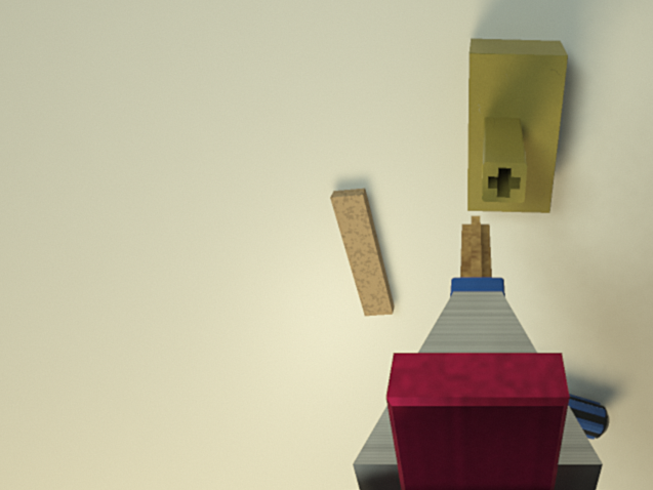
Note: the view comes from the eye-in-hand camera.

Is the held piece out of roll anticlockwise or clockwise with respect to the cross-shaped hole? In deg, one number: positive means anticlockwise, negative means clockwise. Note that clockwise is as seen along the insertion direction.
1

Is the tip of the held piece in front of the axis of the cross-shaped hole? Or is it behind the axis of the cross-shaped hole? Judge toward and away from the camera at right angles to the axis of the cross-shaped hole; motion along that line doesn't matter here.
behind

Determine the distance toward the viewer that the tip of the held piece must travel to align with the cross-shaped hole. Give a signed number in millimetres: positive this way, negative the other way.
14

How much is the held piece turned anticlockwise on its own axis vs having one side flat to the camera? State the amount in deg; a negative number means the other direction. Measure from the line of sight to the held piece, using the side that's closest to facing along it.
0

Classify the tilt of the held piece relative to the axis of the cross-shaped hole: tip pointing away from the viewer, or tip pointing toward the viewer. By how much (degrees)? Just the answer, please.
toward, 3°

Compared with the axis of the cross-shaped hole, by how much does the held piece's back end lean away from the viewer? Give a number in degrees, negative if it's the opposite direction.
3

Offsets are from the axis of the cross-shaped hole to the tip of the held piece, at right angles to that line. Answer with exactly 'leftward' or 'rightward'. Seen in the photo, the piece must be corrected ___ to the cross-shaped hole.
rightward

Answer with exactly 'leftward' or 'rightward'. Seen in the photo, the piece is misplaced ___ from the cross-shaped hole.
leftward

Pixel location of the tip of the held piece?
(475, 227)

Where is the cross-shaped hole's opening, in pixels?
(504, 182)

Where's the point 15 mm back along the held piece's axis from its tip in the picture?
(475, 256)

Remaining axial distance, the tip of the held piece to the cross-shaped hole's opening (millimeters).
3 mm

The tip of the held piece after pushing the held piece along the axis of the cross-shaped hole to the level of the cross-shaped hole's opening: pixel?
(475, 222)
